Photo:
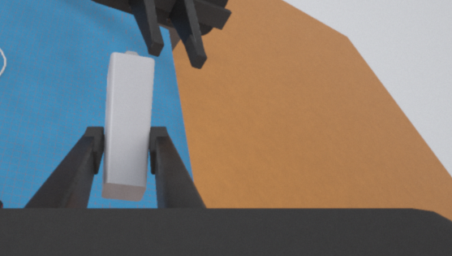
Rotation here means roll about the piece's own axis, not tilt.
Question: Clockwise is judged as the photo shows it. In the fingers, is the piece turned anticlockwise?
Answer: No
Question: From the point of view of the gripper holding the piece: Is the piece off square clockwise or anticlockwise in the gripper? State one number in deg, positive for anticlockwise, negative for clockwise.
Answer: -11
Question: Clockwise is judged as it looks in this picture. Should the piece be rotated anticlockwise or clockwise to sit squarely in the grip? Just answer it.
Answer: Anticlockwise
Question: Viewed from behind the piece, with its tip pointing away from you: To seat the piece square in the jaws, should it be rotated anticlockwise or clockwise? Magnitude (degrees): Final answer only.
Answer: Anticlockwise, 11°
